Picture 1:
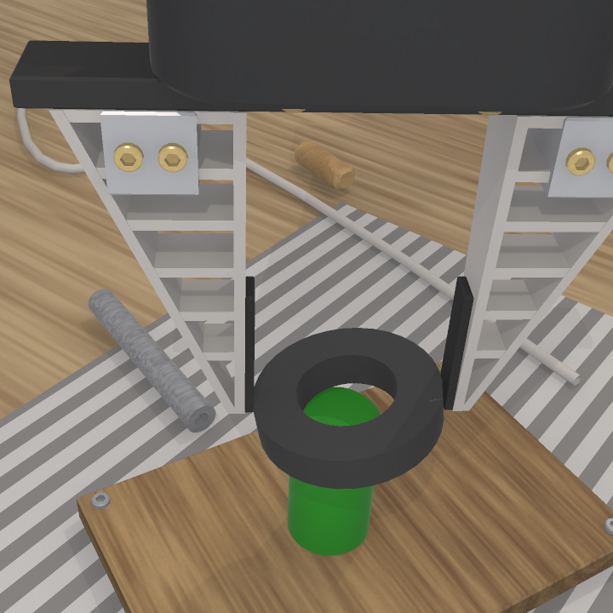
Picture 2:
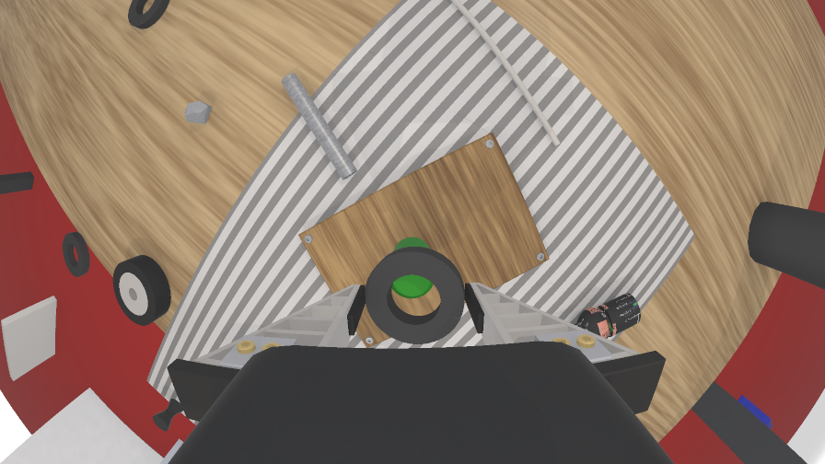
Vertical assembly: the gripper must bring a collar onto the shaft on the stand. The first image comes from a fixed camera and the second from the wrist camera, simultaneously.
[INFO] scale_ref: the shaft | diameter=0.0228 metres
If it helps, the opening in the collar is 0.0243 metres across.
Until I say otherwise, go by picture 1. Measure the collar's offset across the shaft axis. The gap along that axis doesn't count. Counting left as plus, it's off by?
-3.4 mm
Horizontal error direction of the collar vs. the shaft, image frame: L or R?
R
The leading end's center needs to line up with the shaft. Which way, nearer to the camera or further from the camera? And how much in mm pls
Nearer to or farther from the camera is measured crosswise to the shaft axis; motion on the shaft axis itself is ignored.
Further, 5.6 mm
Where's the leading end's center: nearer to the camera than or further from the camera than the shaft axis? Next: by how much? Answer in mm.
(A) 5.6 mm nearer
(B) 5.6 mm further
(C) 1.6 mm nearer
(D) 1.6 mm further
A
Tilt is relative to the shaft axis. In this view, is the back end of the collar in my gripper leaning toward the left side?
Yes
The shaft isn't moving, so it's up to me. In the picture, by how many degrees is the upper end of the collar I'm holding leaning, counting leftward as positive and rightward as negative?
9°
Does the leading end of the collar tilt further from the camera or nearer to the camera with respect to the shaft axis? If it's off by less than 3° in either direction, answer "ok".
ok
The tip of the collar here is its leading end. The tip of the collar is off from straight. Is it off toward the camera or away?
away
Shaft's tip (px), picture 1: [337, 411]
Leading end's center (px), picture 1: [350, 417]
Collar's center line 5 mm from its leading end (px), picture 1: [348, 402]
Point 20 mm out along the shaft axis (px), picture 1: [341, 350]
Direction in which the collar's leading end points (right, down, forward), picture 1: [0.12, 0.78, 0.61]
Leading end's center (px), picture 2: [416, 292]
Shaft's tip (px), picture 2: [411, 278]
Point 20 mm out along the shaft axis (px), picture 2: [410, 293]
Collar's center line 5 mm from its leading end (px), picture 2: [415, 296]
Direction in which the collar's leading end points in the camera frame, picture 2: [0.17, -0.20, 0.97]
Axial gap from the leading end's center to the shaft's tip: 3.8 mm
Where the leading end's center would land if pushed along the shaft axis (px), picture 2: [416, 289]
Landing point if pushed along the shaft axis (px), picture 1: [349, 428]
